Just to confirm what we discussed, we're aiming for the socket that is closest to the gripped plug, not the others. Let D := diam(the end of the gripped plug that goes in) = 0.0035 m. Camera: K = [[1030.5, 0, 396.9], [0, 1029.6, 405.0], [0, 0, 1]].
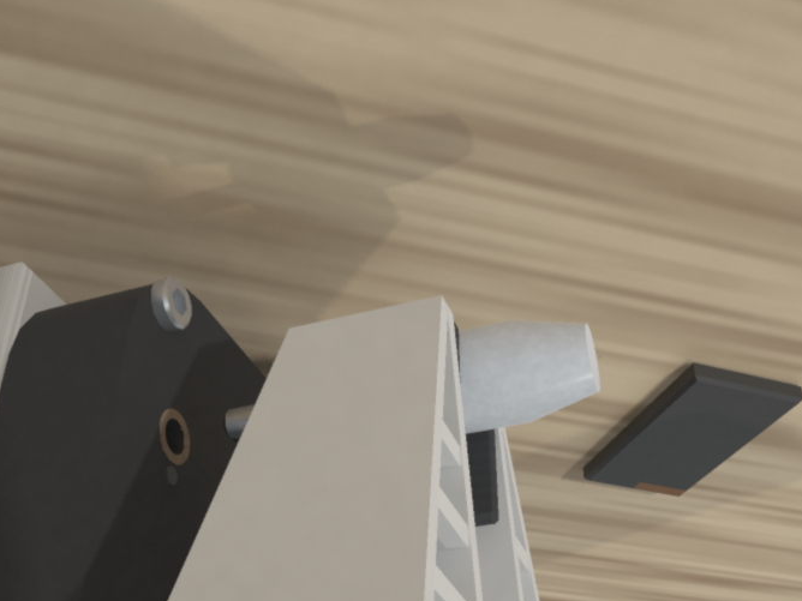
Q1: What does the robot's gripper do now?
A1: It's lined up and straight, so guide it straight in.
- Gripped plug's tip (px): (229,426)
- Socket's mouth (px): (174,436)
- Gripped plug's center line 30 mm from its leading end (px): (502,374)
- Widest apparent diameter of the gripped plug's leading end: 23 px
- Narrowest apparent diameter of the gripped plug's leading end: 10 px
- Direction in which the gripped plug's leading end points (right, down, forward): [-0.94, 0.17, 0.29]
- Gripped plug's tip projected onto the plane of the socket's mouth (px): (175,436)
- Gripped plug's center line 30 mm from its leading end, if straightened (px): (502,374)
